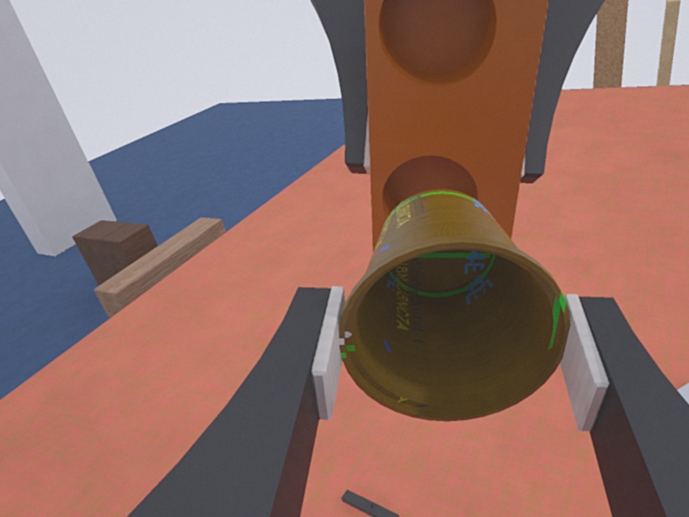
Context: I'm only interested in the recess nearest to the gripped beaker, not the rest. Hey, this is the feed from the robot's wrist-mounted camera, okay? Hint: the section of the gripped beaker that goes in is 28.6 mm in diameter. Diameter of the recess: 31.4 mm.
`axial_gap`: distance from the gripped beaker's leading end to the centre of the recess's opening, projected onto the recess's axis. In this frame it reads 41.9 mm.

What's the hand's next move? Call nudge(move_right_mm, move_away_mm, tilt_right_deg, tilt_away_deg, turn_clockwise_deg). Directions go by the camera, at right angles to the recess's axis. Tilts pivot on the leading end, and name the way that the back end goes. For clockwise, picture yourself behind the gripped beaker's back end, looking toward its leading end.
nudge(-2.0, 11.0, -3, 4, 0)
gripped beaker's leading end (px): [438, 243]
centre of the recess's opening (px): [429, 200]
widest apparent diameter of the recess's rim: 96 px
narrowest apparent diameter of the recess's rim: 85 px
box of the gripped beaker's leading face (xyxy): [380, 189, 496, 290]
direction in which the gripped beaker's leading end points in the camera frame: [-0.01, -0.53, 0.85]
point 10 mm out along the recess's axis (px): [430, 216]
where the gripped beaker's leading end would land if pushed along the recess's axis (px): [434, 169]
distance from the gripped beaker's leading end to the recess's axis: 11 mm
